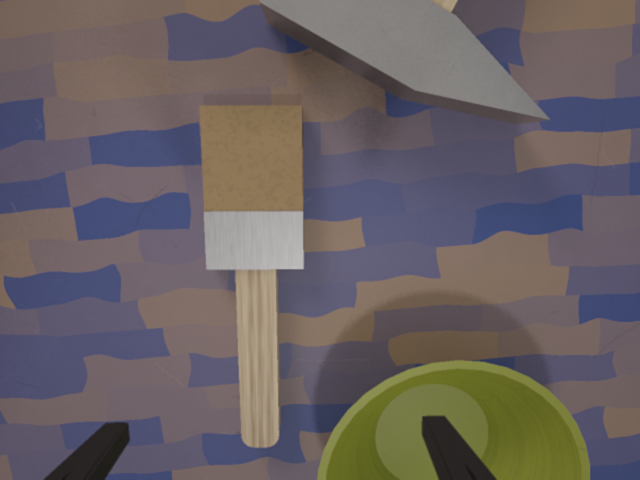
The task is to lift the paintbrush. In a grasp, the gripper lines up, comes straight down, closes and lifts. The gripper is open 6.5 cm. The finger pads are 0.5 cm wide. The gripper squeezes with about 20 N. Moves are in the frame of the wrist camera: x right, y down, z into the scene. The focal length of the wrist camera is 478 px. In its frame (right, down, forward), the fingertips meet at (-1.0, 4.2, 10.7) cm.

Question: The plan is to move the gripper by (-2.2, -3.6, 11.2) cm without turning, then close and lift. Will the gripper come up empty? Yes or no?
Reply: No

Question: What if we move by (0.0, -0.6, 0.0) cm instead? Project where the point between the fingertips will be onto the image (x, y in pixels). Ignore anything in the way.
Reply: (275, 401)

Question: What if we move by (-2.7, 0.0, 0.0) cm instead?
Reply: (156, 428)

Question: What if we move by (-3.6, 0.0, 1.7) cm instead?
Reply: (142, 402)

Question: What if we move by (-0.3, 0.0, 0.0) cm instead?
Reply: (263, 428)

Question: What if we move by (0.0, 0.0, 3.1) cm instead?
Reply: (285, 385)

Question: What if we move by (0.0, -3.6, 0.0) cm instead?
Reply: (275, 265)
